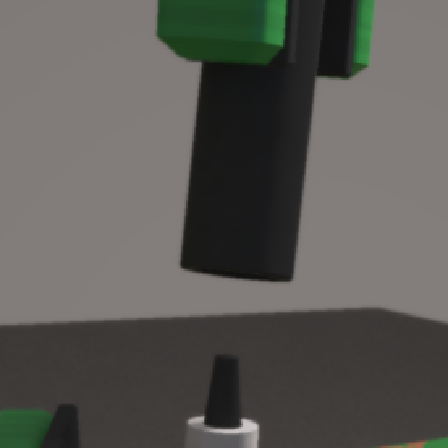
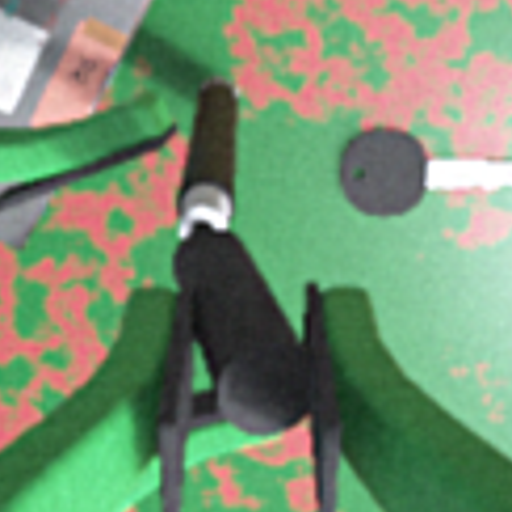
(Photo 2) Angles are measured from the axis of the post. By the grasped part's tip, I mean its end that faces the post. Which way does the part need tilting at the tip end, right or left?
Right
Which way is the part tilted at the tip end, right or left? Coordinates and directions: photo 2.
Left
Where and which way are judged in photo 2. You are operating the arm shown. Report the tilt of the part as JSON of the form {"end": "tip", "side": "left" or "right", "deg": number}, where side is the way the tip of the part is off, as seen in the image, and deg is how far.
{"end": "tip", "side": "left", "deg": 10.7}
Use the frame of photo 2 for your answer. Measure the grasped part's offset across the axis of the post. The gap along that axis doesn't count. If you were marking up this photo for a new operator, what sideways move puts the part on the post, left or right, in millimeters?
Left, 2.1 mm
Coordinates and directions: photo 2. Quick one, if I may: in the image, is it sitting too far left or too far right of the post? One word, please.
right
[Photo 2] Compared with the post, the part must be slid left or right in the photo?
Left
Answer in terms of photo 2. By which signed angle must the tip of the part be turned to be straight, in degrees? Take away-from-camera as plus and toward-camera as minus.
-3.4°
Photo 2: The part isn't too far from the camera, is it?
No, it isn't.
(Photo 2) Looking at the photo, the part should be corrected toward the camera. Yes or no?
No
